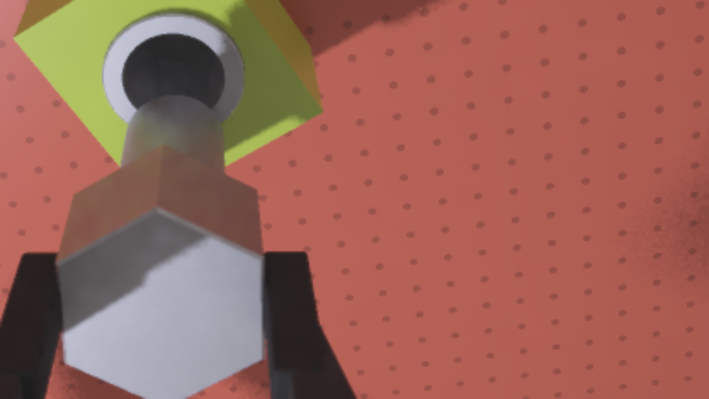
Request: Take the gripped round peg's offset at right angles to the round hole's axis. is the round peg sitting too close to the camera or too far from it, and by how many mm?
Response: too far from the camera, 13.0 mm
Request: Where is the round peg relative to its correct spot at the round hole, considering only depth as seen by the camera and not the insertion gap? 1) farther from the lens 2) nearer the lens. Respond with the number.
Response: 1
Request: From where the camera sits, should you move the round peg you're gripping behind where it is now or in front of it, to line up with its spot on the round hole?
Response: In front
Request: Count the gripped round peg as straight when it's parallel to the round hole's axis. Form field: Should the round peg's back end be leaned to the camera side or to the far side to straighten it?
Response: The back end should be leaned 6° to the far side.
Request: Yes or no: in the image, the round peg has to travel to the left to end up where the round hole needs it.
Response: Yes
